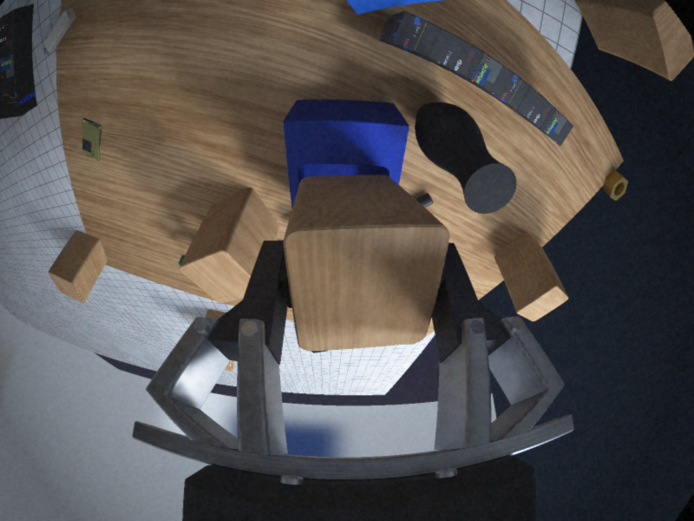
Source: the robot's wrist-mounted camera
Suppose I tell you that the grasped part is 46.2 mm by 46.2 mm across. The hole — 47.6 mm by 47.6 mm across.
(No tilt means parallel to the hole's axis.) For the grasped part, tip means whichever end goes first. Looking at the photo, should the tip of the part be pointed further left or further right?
It should be pointed further right.

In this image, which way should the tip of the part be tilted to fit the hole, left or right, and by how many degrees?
Right, 5 degrees

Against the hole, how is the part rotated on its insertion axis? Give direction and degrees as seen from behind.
Anticlockwise 2°

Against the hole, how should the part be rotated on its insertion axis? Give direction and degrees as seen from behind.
Clockwise 2°

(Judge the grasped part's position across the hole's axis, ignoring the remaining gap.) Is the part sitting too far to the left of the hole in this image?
No

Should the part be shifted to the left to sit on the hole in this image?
Yes

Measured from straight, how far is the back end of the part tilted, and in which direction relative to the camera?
19°, toward the camera

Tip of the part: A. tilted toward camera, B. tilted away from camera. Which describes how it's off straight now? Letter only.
B

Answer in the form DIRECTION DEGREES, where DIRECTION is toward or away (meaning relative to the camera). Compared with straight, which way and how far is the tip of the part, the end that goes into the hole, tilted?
away 19
